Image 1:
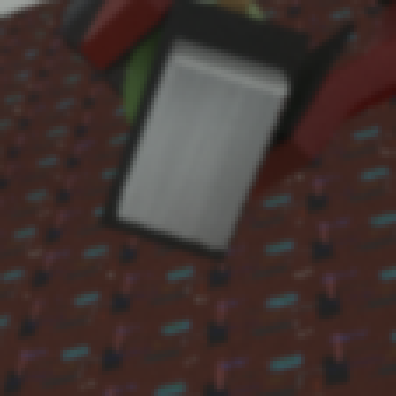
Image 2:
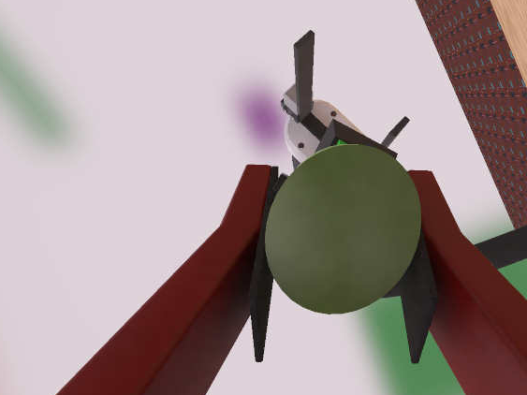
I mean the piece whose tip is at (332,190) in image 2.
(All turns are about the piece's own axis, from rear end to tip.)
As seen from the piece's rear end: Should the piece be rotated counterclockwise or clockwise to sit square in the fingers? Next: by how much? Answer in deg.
Counterclockwise, 26.0°
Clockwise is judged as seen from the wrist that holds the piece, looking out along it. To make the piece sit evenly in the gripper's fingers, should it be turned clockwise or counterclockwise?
Counterclockwise
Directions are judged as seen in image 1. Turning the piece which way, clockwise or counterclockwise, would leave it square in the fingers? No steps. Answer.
Clockwise
